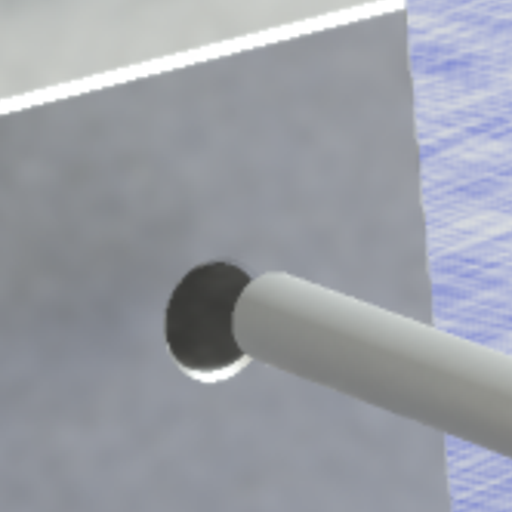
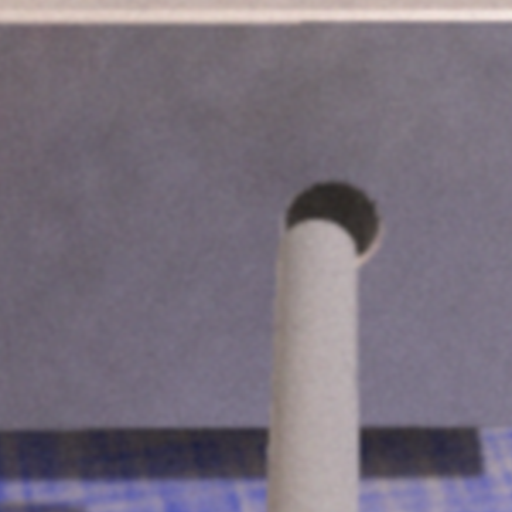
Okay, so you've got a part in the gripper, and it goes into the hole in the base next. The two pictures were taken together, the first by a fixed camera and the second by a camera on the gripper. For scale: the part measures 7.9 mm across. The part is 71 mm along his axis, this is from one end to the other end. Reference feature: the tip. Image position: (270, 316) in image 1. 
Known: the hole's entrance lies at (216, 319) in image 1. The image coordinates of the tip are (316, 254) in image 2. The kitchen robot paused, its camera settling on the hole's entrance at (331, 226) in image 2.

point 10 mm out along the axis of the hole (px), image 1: (280, 343)
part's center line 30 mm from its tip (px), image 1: (473, 392)
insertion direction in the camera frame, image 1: [-0.65, -0.22, 0.73]
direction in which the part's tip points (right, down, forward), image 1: [-0.65, -0.22, 0.73]
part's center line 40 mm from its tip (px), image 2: (312, 484)
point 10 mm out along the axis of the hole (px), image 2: (331, 274)
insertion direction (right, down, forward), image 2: [-0.02, -0.59, 0.80]
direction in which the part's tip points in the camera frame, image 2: [-0.02, -0.59, 0.80]
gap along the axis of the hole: 11.2 mm
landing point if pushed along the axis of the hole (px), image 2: (317, 201)
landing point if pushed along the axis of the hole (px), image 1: (199, 290)

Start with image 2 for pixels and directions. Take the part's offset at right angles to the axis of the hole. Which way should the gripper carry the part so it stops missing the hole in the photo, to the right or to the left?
It should carry it to the right.

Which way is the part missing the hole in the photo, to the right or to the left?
It's missing it to the left.

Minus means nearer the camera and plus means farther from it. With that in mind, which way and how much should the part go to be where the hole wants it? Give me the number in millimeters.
+3.1 mm

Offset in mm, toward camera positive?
3.1 mm

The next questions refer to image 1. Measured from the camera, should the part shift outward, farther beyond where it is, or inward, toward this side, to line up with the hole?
Outward

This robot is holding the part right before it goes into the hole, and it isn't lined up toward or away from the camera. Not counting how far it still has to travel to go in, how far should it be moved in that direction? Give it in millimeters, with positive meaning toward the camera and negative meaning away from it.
-2.8 mm
